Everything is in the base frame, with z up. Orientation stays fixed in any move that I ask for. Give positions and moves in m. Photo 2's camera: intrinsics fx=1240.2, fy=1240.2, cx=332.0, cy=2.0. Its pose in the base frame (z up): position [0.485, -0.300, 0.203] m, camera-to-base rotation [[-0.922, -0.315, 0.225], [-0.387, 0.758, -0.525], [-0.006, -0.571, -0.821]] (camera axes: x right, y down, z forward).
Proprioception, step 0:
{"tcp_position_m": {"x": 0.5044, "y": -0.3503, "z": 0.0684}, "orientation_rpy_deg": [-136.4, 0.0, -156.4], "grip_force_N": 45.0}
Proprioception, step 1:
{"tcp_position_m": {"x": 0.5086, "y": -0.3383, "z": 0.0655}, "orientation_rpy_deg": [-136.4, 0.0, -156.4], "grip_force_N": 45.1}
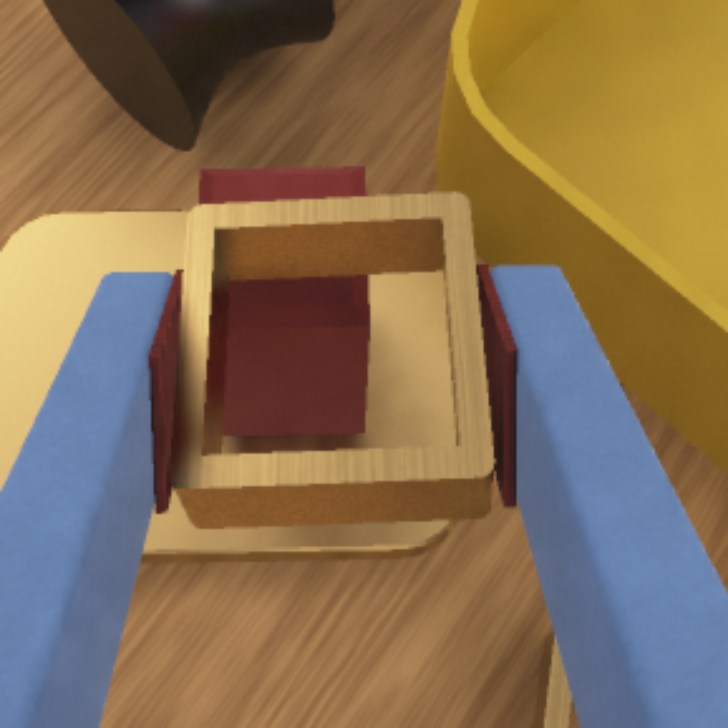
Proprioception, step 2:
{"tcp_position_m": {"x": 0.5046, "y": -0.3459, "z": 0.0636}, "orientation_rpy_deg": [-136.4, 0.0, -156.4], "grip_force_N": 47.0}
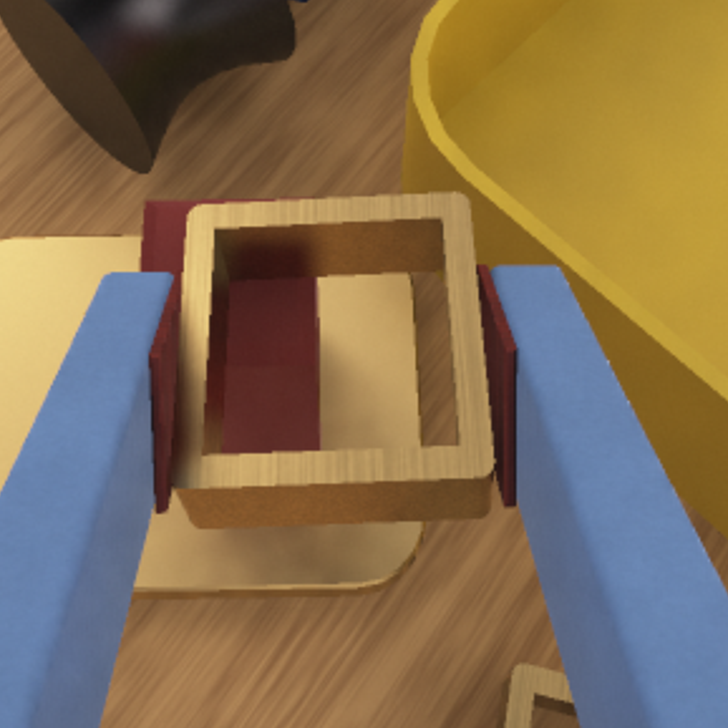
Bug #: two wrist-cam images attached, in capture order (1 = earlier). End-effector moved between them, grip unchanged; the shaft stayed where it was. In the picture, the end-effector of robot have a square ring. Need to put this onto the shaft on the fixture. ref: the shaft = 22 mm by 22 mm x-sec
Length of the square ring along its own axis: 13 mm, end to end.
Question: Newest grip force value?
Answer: 47.0 N
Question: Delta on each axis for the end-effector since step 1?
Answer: {"x": -0.0040, "y": -0.0076, "z": -0.0019}
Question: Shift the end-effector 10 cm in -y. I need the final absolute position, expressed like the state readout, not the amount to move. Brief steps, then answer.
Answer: Now at {"x": 0.5046, "y": -0.3459, "z": 0.0636}
Move by {"x": 0.0000, "y": -0.1000, "z": 0.0000}
x: 0.5046 + 0.0000 = 0.5046
y: -0.3459 - 0.1000 = -0.4459
z: 0.0636 + 0.0000 = 0.0636
So: {"x": 0.5046, "y": -0.4459, "z": 0.0636}
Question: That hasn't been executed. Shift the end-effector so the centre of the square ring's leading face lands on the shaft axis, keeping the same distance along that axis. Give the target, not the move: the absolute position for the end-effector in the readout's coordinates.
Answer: {"x": 0.5228, "y": -0.3536, "z": 0.0636}
